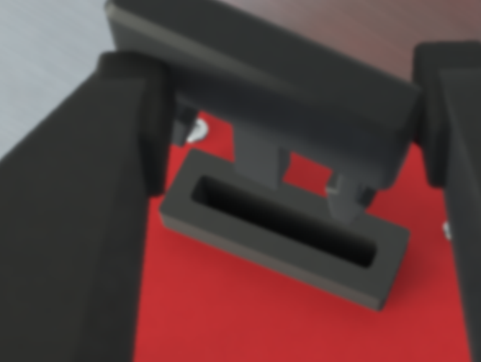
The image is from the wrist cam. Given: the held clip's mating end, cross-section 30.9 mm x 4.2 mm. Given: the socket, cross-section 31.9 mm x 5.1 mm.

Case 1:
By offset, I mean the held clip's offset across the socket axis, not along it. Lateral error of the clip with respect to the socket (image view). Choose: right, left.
Left

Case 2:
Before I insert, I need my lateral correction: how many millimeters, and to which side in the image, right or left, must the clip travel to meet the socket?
2.4 mm, right

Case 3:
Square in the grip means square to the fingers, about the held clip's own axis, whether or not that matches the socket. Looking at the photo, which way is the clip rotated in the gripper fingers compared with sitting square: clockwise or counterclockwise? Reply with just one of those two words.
clockwise

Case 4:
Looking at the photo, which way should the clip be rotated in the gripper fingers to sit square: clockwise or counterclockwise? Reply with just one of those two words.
counterclockwise

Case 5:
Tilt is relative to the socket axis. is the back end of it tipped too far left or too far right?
right

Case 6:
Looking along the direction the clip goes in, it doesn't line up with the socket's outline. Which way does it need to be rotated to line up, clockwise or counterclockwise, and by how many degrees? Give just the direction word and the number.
counterclockwise 3

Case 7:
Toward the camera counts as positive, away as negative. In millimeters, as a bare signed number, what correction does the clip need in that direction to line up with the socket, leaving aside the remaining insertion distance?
-5.0

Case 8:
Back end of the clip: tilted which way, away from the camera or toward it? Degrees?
Toward the camera, 3°
